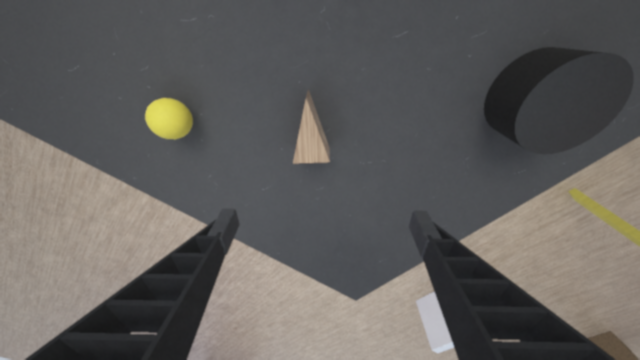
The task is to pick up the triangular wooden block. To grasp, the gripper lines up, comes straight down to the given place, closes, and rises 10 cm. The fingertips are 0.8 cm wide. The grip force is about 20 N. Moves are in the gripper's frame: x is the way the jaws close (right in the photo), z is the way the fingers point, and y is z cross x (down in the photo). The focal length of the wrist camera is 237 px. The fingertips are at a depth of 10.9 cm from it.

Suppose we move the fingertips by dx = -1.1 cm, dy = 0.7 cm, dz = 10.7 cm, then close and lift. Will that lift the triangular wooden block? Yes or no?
Yes

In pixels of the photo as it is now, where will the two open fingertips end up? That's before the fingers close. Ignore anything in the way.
(265, 137) and (358, 137)

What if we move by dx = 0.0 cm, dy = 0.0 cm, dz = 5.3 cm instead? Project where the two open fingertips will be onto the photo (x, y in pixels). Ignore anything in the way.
(263, 160) and (385, 161)

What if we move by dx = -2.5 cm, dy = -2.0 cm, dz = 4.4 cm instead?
(210, 137) and (349, 138)

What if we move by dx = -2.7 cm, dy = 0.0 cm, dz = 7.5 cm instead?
(232, 145) and (341, 146)

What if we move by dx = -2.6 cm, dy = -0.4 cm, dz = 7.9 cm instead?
(235, 138) and (343, 139)
